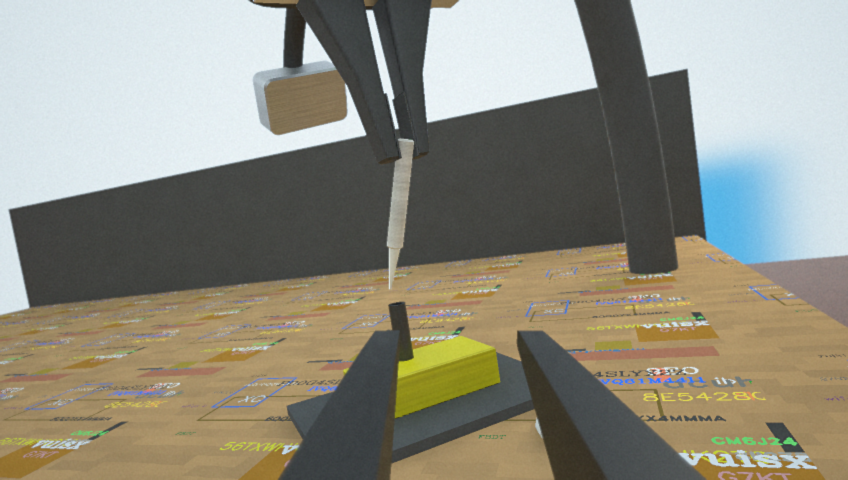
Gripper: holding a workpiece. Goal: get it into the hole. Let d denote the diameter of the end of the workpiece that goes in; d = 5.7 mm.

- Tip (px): (390, 289)
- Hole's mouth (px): (396, 303)
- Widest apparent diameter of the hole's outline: 12 px
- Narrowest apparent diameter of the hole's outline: 2 px
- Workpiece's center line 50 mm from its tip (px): (400, 195)
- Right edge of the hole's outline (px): (402, 302)
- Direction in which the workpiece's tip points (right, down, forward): [-0.11, 0.97, 0.22]
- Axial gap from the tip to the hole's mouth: 8.1 mm
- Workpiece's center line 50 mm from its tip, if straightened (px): (375, 195)
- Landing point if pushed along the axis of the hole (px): (392, 304)
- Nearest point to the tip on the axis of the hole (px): (394, 288)

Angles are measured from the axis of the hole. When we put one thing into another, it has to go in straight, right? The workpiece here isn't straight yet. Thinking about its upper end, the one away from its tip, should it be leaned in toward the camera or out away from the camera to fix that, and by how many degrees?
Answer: Out away from the camera, 10 degrees.

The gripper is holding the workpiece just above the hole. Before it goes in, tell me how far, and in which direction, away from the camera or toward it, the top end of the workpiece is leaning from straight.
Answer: 10 degrees, toward the camera

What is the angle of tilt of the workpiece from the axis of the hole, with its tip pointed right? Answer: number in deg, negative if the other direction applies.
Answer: -14

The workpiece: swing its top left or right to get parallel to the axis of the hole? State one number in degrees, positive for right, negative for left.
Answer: -14

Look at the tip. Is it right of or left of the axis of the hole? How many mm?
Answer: Left, 2.2 mm

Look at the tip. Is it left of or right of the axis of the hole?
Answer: Left

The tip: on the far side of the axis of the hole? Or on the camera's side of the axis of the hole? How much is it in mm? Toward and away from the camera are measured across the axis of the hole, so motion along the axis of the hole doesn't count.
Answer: Can't tell exactly from this view: somewhere between 7.0 mm to the camera's side and 5.0 mm to the far side. A closer look or another angle would help.
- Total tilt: 17 degrees
